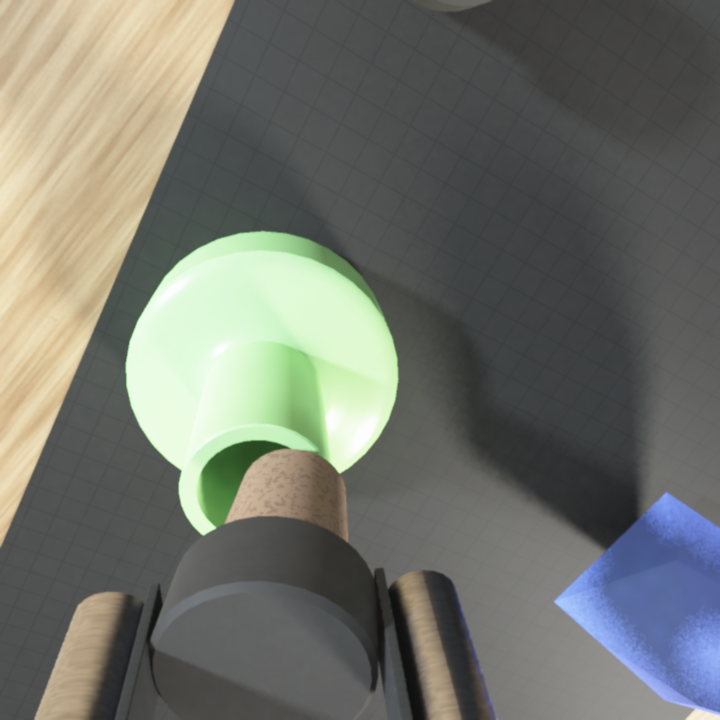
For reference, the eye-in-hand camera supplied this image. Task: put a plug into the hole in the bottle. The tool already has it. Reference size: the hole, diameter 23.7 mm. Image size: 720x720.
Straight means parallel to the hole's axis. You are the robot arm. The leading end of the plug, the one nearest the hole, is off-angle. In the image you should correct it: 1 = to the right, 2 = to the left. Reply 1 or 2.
2
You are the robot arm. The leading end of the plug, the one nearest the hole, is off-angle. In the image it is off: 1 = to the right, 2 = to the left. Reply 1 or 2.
1
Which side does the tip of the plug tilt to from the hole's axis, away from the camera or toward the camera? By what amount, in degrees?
Toward, 1 deg
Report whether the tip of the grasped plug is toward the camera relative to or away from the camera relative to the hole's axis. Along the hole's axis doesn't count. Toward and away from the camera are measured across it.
Toward
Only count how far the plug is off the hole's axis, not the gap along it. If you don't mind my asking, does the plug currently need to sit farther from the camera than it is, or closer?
farther
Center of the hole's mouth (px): (257, 492)
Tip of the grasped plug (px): (293, 493)
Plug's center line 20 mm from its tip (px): (281, 564)
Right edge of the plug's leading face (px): (345, 496)
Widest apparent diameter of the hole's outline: 121 px
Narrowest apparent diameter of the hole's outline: 100 px
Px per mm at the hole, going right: 5.1
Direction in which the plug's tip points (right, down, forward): [0.02, -0.41, 0.91]
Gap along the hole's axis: 1.3 mm
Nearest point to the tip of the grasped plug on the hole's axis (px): (257, 496)
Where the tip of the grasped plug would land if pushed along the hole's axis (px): (293, 489)
